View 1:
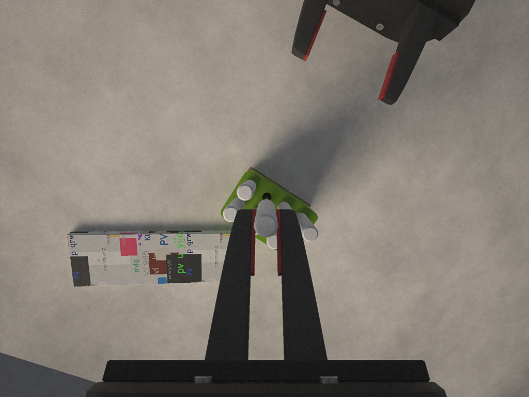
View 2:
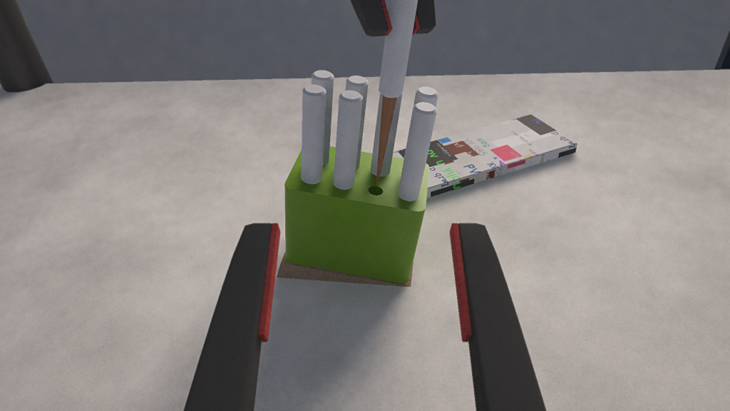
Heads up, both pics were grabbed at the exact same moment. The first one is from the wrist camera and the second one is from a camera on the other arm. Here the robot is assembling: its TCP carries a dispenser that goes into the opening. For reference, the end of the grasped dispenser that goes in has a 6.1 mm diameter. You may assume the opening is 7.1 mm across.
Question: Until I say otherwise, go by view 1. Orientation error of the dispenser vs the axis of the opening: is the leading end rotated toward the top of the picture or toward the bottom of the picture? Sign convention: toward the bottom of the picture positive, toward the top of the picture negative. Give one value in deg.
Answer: 0
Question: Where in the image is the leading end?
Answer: (266, 197)
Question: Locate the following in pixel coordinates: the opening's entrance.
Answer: (266, 197)
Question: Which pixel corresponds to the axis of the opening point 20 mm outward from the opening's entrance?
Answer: (266, 200)
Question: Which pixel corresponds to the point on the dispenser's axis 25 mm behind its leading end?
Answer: (266, 202)
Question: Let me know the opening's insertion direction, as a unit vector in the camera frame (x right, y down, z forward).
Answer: [0.00, -0.13, 0.99]
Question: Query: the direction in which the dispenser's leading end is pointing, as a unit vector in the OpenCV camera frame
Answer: [0.00, -0.13, 0.99]
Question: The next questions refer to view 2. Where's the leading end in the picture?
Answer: (377, 181)
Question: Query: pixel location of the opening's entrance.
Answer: (375, 190)
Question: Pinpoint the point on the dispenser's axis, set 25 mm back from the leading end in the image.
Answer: (384, 134)
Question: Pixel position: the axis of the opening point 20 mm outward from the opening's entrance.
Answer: (380, 155)
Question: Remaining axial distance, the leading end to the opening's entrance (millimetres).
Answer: 5.2 mm
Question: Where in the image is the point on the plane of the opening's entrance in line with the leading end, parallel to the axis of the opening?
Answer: (376, 190)
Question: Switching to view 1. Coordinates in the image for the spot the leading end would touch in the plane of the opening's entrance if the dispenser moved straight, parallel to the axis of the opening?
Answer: (266, 197)
